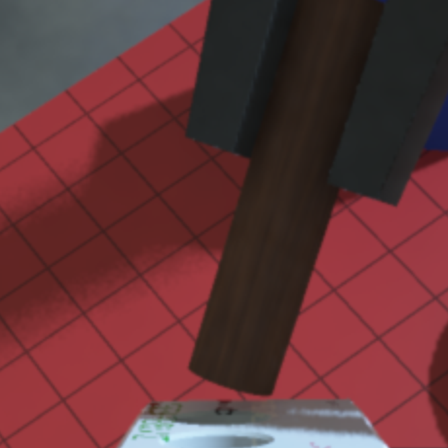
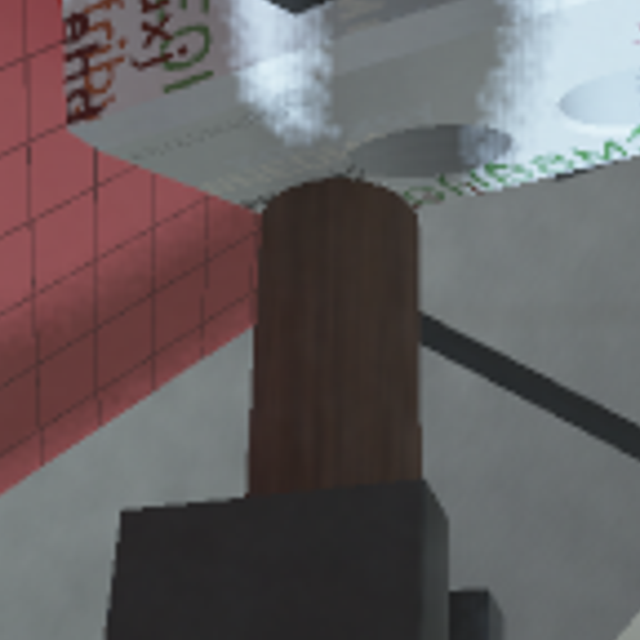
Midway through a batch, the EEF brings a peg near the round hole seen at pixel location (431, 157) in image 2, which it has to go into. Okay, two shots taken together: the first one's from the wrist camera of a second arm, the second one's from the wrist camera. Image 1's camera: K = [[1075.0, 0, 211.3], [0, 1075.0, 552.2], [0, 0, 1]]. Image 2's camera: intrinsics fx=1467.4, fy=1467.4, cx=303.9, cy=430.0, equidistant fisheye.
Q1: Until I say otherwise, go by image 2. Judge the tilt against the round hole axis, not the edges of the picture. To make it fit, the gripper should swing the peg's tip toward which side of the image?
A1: Left
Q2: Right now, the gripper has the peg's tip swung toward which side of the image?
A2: Right
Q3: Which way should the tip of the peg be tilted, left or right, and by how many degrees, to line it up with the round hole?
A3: Left, 5 degrees
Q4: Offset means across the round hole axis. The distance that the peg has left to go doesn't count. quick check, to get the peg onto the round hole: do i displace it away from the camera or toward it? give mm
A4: toward the camera, 2.5 mm
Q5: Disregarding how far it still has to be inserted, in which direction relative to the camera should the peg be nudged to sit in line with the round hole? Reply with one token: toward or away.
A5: toward
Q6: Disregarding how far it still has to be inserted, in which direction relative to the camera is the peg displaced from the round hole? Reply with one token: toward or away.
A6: away
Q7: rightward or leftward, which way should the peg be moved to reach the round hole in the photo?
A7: rightward
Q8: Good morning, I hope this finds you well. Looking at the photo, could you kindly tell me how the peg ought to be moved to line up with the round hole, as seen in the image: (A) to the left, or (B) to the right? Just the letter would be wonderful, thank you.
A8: B
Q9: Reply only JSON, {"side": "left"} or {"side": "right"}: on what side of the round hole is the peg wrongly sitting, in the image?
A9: {"side": "left"}
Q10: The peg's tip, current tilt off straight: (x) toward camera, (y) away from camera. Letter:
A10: y
